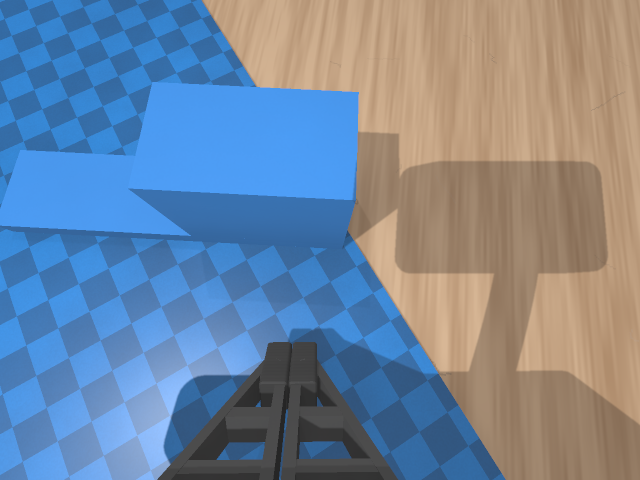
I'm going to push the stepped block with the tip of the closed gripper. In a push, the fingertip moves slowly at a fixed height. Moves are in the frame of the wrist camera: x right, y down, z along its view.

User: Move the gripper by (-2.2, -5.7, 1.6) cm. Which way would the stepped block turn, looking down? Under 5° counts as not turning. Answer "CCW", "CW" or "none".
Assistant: none

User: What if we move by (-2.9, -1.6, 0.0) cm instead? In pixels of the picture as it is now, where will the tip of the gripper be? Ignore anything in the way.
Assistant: (217, 313)

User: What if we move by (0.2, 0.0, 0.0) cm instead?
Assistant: (297, 354)

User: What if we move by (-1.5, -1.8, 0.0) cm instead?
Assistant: (255, 307)

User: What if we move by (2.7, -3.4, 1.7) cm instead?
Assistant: (355, 264)
